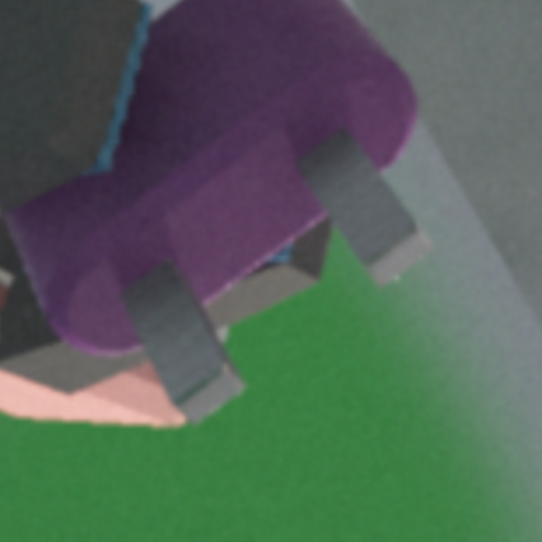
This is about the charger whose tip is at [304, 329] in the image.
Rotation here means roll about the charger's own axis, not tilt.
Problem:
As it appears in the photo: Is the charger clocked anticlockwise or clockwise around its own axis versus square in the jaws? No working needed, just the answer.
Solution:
Clockwise

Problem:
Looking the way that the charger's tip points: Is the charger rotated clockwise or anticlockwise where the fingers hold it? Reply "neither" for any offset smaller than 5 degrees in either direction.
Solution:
Anticlockwise
